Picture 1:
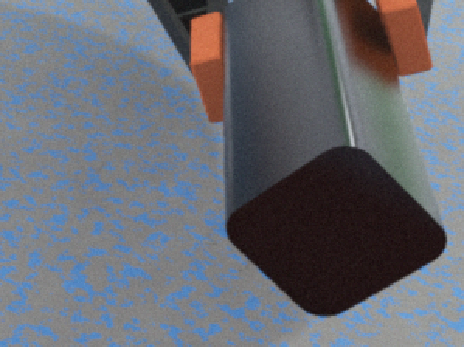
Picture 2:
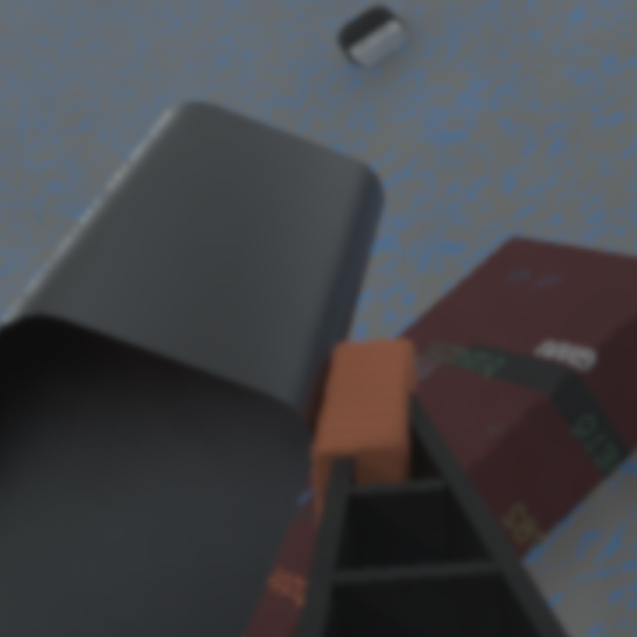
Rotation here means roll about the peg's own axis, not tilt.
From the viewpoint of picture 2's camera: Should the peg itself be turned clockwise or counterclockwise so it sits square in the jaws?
counterclockwise

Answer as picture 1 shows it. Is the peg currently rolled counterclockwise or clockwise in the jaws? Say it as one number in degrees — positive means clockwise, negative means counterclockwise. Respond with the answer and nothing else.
-25

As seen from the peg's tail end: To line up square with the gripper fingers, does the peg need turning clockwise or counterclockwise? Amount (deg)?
counterclockwise, 25 degrees

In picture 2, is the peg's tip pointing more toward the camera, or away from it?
away

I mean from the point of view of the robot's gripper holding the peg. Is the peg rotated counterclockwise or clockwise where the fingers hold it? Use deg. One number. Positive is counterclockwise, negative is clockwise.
-25
